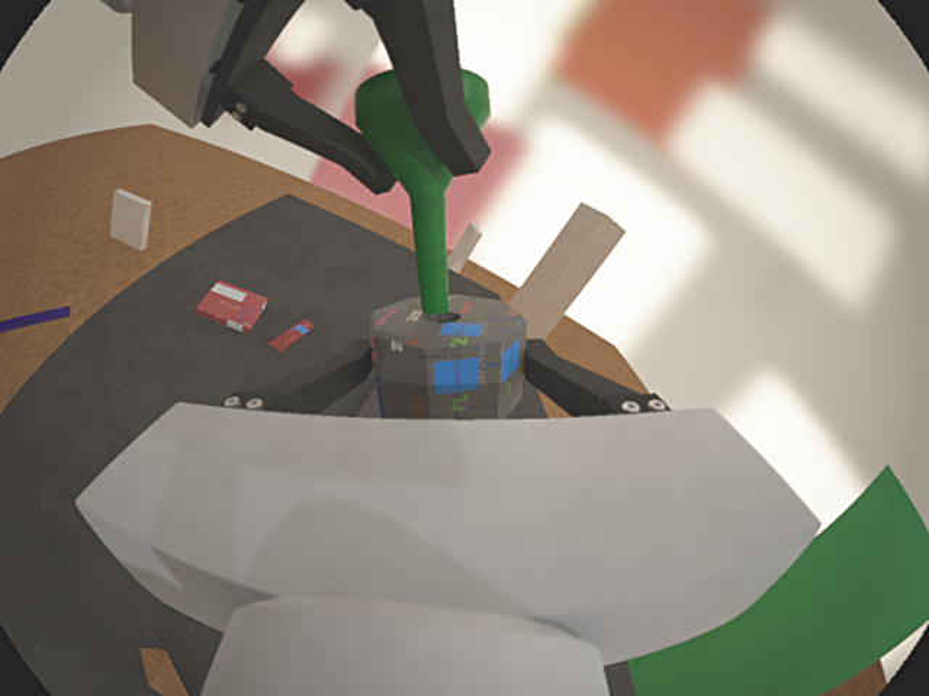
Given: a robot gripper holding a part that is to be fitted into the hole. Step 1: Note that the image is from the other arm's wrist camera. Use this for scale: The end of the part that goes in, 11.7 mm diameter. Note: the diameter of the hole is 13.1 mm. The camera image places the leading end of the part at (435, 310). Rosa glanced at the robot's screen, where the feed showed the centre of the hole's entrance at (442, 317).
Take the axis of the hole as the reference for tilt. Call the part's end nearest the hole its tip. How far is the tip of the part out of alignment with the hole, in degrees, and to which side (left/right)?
2.8 degrees, right
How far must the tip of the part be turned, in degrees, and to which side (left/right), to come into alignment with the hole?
2.8 degrees, left
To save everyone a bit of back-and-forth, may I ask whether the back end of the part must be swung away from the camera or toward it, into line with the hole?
Toward
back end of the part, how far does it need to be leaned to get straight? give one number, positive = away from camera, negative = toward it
-2.7°
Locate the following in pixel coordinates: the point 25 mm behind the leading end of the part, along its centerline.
(430, 237)
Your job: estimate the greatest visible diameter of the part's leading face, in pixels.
27
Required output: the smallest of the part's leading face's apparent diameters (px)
7
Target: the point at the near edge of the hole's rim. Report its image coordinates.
(443, 323)
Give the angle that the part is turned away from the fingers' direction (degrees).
47.2
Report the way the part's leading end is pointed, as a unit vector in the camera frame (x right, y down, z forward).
[0.05, 0.93, 0.35]
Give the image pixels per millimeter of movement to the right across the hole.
2.9
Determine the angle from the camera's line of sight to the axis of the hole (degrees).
72.2
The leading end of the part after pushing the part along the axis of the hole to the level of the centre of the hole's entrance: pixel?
(436, 319)
